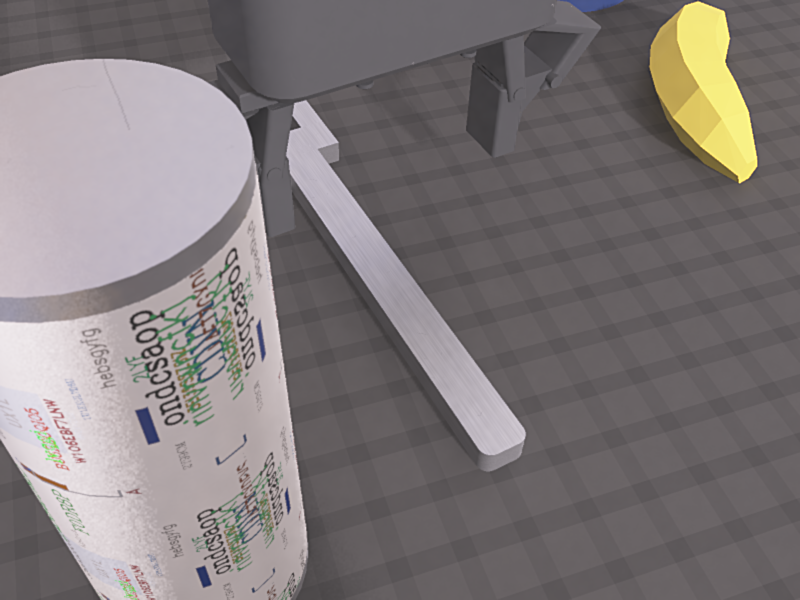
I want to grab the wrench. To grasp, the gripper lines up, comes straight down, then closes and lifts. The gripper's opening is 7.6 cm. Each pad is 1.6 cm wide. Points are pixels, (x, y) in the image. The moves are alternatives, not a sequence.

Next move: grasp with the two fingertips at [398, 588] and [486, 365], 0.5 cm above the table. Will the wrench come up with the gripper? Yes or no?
No

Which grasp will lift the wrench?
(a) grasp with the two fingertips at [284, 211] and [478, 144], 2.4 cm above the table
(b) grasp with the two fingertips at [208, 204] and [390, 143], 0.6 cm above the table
(b)

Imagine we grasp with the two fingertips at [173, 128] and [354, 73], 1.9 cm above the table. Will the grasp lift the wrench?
No.

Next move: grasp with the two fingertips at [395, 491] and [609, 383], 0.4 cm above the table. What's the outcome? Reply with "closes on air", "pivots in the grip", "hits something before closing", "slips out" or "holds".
hits something before closing
